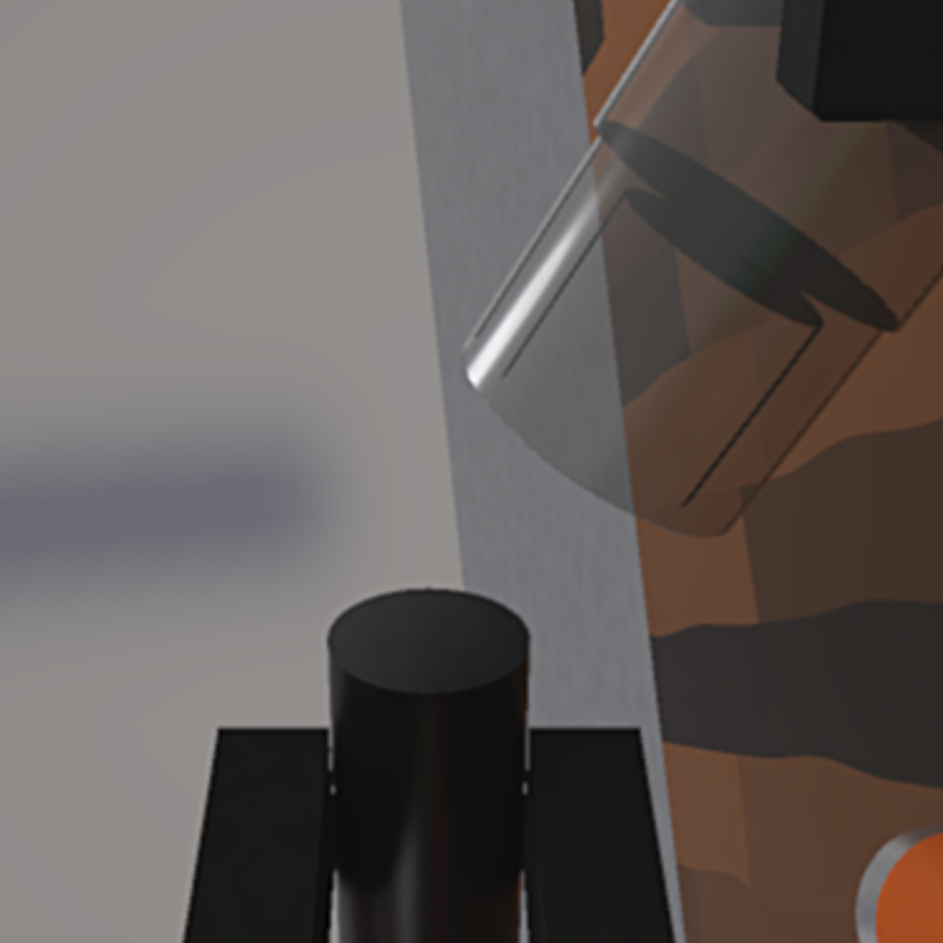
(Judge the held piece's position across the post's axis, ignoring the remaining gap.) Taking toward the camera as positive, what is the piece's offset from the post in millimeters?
-1 mm
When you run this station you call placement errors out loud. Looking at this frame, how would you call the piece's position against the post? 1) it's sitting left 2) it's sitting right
2
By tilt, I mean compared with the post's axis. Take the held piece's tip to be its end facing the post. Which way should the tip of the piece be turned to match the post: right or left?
Right
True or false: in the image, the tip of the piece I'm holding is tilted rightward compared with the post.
False
